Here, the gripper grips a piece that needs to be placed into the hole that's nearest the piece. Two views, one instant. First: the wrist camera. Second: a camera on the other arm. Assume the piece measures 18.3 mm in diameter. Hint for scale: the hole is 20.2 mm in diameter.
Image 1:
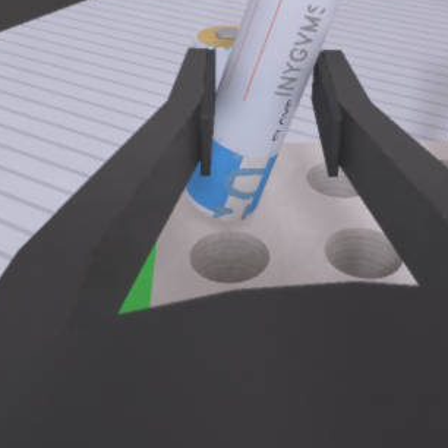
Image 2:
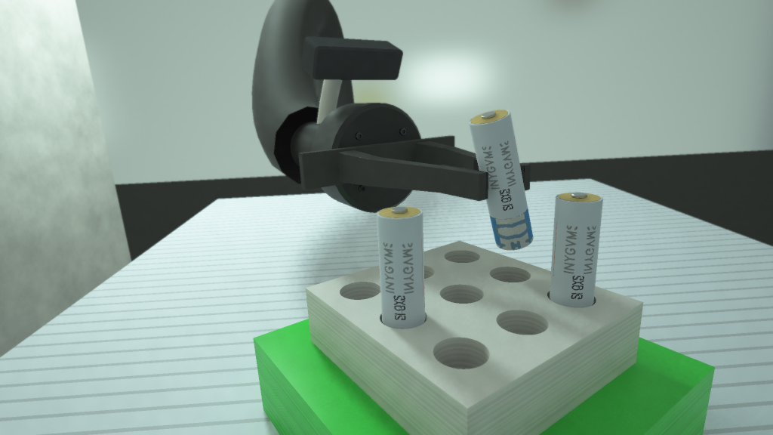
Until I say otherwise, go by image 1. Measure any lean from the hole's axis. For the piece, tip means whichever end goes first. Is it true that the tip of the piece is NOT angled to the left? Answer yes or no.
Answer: no
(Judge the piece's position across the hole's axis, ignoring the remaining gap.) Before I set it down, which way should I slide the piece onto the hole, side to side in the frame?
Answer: Right
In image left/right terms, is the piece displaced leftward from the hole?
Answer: Yes
